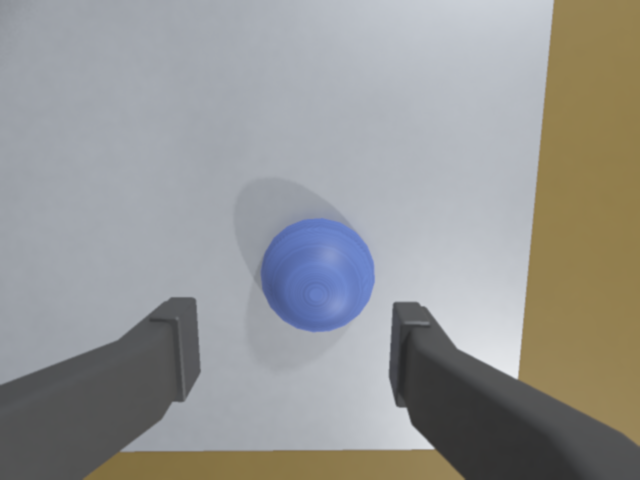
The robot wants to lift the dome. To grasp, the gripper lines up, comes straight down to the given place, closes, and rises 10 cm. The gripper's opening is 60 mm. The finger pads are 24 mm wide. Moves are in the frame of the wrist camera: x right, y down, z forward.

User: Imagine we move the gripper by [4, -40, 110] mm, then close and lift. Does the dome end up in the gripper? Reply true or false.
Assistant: false

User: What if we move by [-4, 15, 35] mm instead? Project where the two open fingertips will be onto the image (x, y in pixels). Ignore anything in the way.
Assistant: [215, 354] and [366, 357]

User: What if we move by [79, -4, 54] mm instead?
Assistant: [411, 300] and [547, 302]

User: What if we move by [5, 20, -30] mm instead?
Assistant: [183, 448] and [430, 455]
